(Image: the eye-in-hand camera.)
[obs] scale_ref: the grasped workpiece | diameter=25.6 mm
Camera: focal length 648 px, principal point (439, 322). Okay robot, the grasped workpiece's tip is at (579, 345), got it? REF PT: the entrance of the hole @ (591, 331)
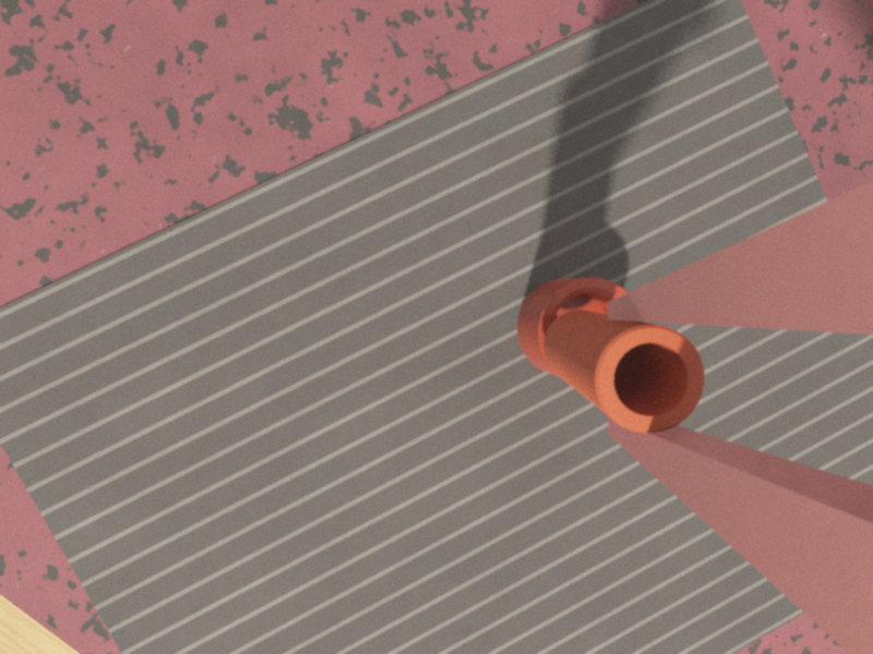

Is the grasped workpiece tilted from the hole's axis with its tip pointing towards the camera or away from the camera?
Away

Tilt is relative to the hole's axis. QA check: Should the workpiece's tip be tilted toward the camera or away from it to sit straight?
The tip should be tilted 6° toward the camera.

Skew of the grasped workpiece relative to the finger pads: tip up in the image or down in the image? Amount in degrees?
2 deg up

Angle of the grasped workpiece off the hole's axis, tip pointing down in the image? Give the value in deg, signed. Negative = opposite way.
-3

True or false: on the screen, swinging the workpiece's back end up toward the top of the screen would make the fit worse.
False

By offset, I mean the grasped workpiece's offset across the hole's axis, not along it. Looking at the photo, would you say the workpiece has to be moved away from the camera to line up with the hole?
Yes

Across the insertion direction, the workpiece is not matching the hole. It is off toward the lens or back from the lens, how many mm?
Toward the lens, 7 mm.

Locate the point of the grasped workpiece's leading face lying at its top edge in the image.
(587, 310)

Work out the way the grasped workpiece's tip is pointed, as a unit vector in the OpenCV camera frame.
[0.00, -0.06, 1.00]

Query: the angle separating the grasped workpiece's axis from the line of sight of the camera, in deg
13

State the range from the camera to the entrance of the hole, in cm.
24.6 cm

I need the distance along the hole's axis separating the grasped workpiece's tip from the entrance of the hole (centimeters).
1.1

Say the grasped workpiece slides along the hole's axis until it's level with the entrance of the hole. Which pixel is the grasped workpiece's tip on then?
(570, 343)

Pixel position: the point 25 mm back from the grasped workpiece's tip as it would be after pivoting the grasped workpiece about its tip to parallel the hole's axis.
(605, 352)

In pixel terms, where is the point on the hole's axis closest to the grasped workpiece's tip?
(602, 333)
